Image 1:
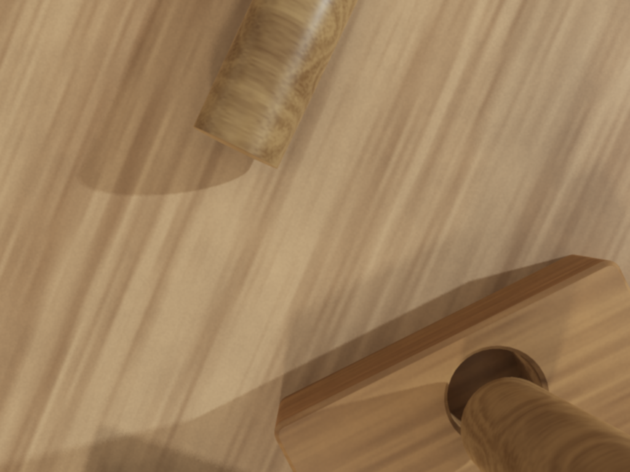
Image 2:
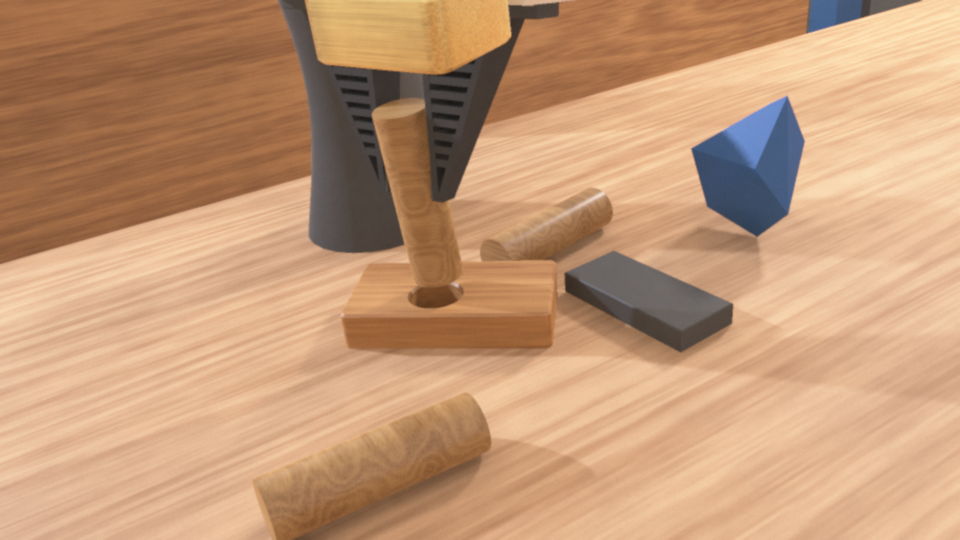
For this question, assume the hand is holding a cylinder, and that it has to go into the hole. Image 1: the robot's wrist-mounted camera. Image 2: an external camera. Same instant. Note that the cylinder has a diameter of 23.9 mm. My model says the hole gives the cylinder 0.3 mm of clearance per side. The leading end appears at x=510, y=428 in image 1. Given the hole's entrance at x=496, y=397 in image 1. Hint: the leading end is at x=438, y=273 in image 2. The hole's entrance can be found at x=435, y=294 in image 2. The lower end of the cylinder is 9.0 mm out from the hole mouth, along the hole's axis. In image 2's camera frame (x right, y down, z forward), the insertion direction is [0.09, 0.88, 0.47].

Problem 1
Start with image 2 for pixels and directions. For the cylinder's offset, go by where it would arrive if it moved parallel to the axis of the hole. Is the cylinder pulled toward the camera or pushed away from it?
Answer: pushed
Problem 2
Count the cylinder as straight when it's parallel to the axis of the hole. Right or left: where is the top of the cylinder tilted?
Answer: left
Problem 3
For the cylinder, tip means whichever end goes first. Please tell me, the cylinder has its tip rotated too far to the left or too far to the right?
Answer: Too far to the right.
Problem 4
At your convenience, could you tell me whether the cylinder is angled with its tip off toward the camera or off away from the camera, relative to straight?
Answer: Away
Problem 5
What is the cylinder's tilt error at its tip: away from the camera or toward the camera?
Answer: The tip is off by 2° away from the camera.
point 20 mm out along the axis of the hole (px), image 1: x=530, y=432
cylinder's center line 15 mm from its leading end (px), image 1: x=541, y=453
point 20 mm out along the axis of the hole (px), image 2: x=430, y=256
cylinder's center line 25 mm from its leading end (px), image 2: x=427, y=227
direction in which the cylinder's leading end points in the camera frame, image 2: [0.17, 0.85, 0.50]
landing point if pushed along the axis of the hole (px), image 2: x=440, y=290
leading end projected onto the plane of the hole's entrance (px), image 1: x=496, y=412
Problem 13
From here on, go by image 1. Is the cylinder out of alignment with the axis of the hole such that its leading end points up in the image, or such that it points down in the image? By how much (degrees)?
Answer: 5 degrees down
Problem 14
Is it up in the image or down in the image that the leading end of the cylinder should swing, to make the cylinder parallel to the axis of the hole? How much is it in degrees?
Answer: 5 degrees up
